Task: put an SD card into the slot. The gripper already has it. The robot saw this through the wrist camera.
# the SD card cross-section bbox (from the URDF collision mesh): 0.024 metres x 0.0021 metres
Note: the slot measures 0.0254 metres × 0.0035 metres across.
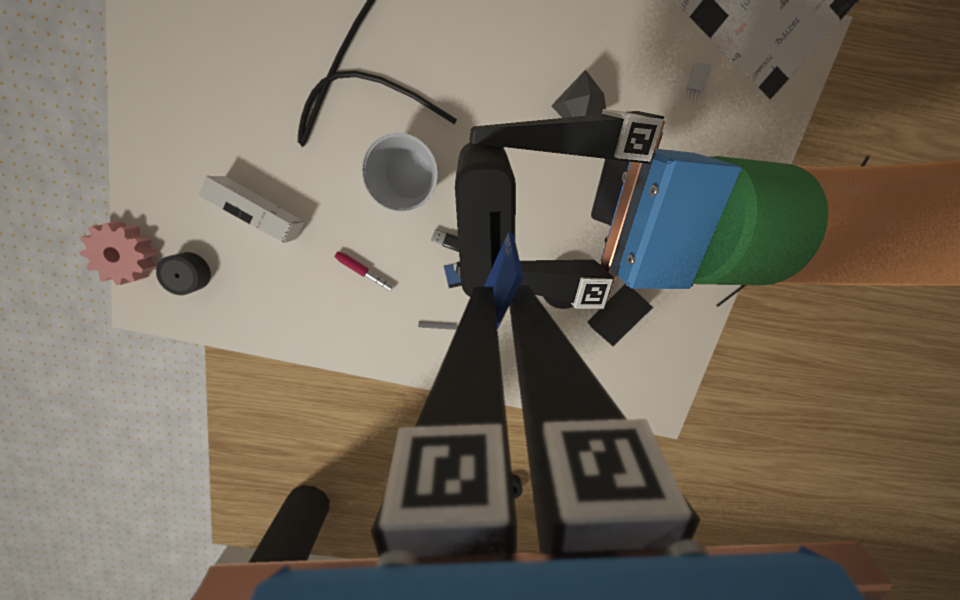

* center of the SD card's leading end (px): (497, 262)
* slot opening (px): (496, 244)
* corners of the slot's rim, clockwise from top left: (490, 212), (500, 212), (500, 274), (492, 274)
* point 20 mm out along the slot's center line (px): (498, 268)
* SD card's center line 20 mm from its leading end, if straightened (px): (500, 290)
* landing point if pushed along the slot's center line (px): (496, 250)
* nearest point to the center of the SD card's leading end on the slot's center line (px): (497, 256)

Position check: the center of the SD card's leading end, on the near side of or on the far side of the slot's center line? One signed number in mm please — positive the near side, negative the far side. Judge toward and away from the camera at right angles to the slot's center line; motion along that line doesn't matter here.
-2.2

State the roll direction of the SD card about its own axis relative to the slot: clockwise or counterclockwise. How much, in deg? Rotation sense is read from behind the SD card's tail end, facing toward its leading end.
23° clockwise

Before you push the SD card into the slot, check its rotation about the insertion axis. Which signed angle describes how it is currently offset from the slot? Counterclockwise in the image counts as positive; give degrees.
-23°

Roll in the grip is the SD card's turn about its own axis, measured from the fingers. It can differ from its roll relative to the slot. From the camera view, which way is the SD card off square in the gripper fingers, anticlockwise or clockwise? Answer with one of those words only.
clockwise

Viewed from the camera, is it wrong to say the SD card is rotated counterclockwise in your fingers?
Yes
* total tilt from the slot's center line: 0°
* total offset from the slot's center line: 2.2 mm
